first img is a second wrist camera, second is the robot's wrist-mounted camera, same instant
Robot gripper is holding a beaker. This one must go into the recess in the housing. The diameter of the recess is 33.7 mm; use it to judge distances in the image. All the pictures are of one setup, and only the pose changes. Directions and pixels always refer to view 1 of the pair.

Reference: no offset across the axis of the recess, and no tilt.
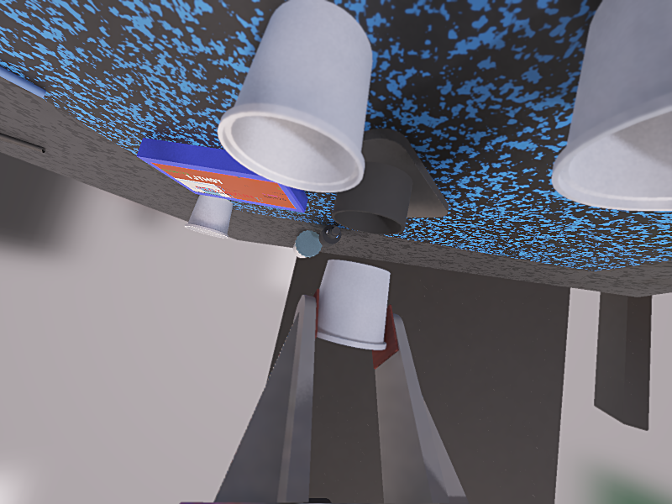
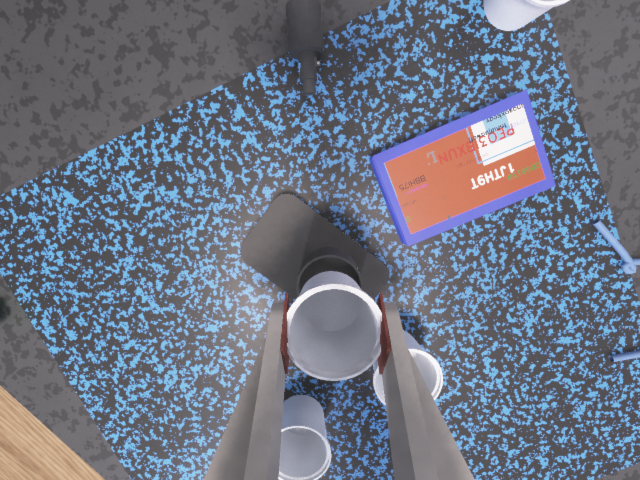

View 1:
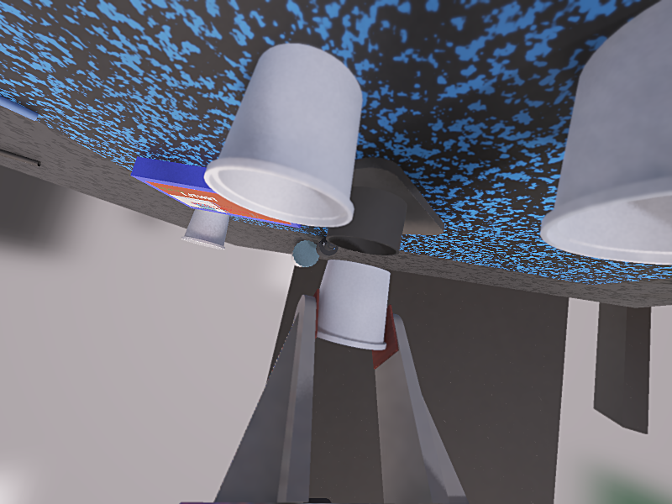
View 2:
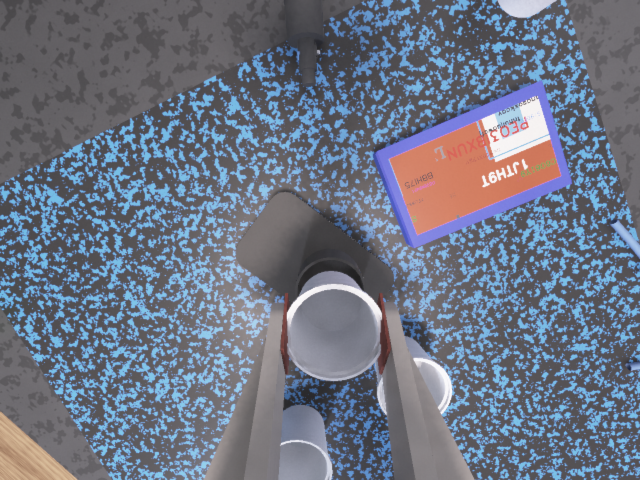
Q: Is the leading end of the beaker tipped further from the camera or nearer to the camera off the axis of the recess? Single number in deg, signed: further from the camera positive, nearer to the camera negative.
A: 0.1
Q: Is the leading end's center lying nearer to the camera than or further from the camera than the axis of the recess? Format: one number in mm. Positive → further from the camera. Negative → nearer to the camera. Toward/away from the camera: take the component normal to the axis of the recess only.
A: -1

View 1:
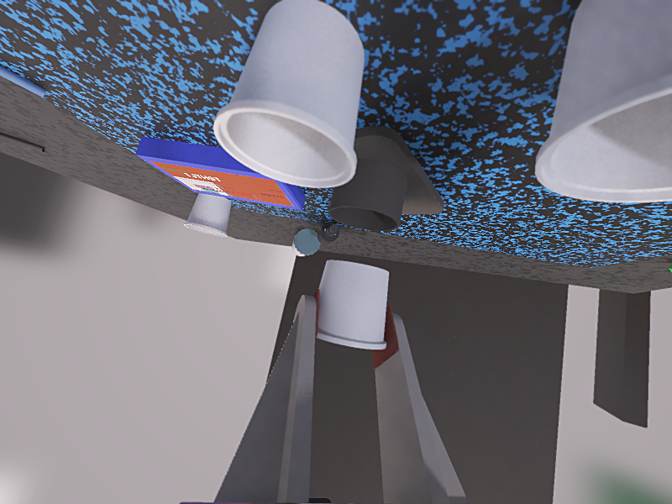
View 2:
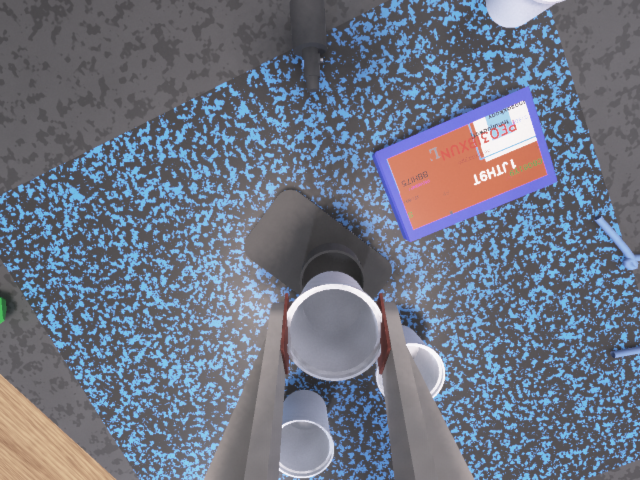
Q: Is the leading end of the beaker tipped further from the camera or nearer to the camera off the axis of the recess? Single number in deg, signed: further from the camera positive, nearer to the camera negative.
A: -0.4
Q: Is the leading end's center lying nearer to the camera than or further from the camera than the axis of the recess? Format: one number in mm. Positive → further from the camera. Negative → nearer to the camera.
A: -2

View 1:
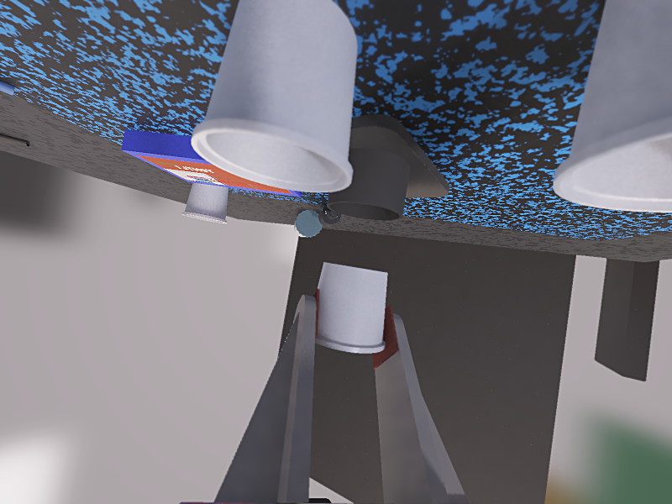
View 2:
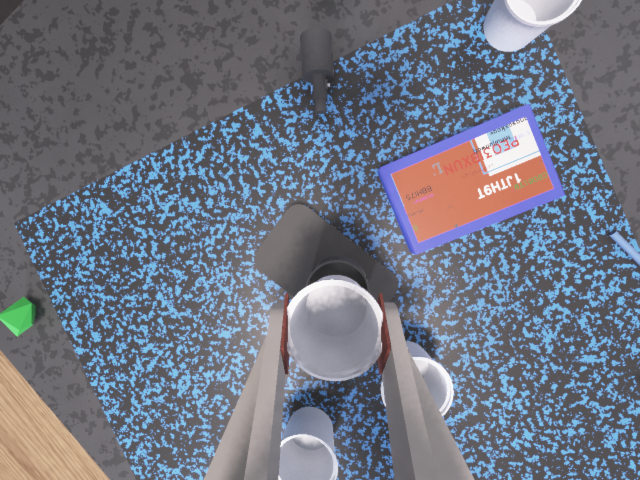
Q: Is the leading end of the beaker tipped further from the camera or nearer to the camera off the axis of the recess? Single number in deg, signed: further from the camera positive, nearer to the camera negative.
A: 0.0
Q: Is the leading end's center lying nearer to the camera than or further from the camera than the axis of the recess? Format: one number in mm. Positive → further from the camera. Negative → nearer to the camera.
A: -1

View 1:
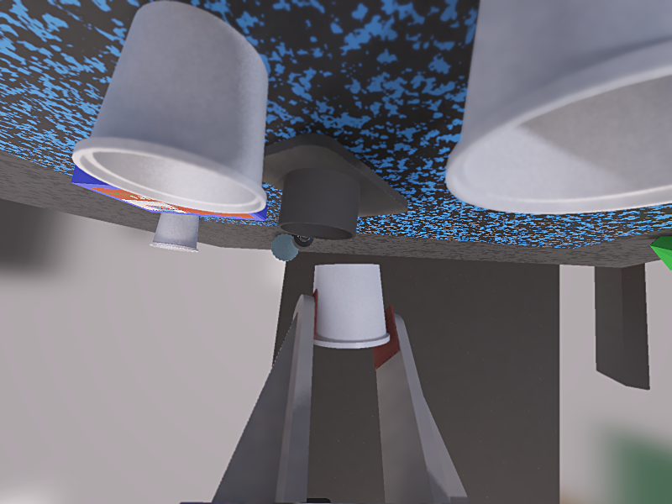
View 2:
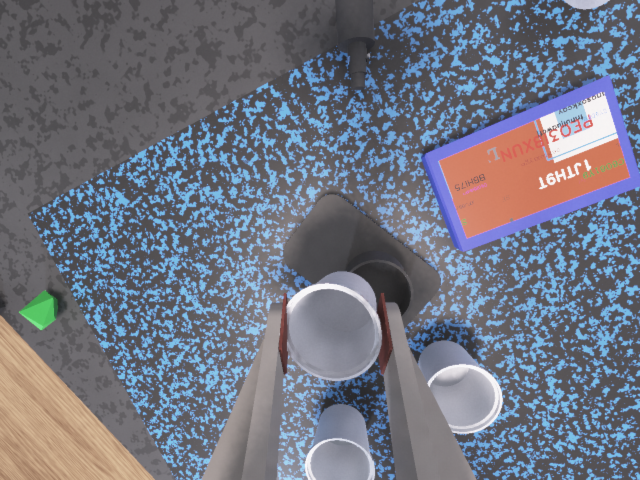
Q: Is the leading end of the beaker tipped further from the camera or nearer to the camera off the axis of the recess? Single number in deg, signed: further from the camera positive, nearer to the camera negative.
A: -1.8
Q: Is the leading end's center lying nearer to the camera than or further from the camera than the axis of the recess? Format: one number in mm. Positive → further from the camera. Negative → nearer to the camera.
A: 4

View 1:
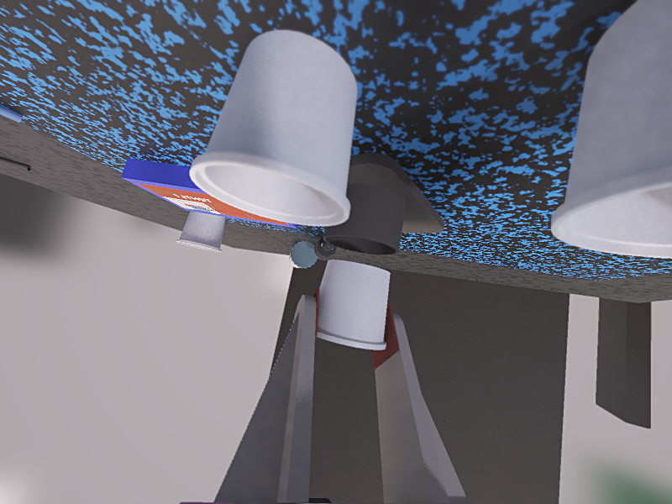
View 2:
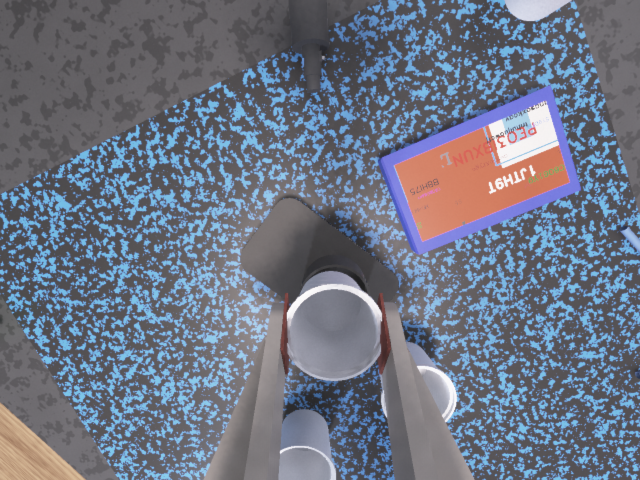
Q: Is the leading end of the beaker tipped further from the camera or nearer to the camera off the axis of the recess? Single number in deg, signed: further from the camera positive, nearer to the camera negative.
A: 0.0
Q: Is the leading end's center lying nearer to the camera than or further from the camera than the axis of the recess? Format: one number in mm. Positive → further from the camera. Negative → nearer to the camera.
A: 3
